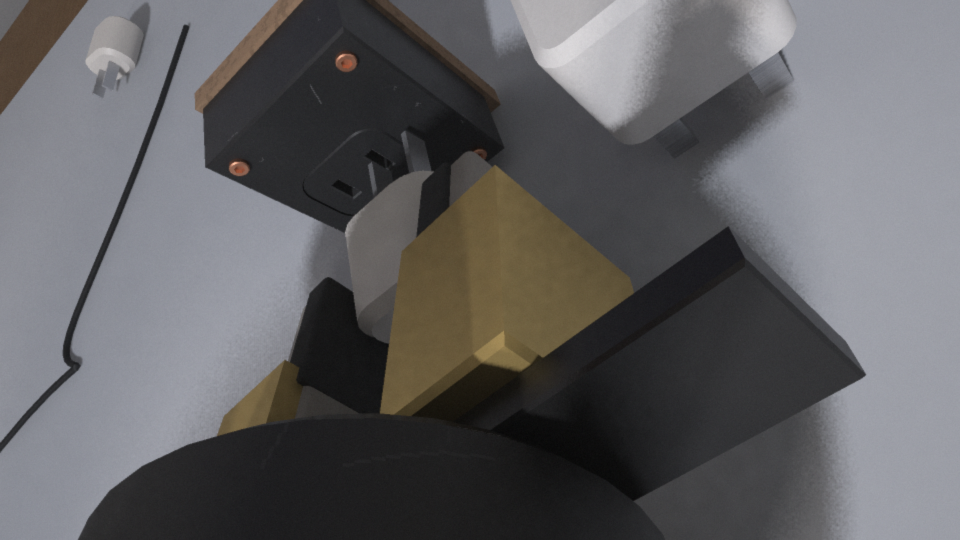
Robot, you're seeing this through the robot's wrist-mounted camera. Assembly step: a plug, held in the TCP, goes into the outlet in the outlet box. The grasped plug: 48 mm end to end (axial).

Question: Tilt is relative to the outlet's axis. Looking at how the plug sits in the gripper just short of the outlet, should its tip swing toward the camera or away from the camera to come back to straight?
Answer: Its tip should swing 2° away from the camera.
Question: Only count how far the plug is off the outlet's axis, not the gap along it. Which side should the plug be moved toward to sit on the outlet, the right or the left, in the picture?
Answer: left
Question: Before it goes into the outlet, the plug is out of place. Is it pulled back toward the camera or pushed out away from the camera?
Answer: Pulled back
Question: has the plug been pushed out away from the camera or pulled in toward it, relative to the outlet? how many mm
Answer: pulled in toward the camera, 7 mm
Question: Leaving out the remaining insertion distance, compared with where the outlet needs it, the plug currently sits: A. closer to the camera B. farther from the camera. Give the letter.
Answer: A
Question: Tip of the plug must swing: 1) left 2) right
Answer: 1
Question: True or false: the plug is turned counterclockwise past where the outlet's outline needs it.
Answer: True
